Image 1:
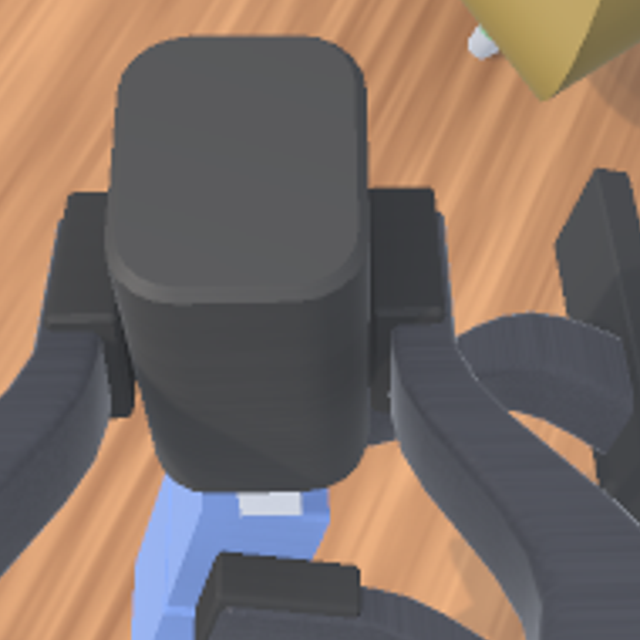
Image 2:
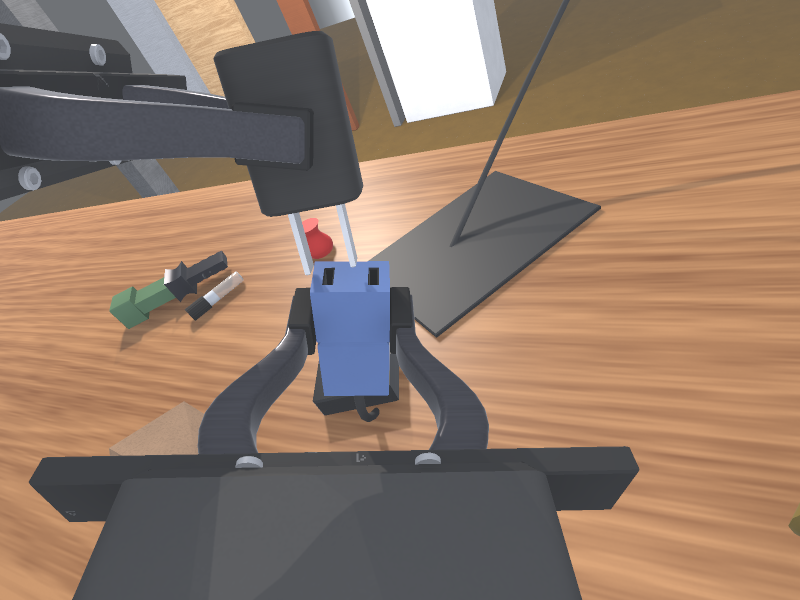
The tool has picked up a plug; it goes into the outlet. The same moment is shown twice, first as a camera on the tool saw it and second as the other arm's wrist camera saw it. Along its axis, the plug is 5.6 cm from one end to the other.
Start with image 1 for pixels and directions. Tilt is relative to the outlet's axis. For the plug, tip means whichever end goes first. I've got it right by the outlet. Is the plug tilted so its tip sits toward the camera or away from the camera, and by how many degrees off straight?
Tip away from the camera, 15.7°
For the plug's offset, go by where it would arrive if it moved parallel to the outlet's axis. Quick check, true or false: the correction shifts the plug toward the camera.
False
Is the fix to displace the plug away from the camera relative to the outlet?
Yes
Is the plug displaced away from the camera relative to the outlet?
No
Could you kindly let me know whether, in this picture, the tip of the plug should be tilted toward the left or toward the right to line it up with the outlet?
The tip should be tilted toward the left.
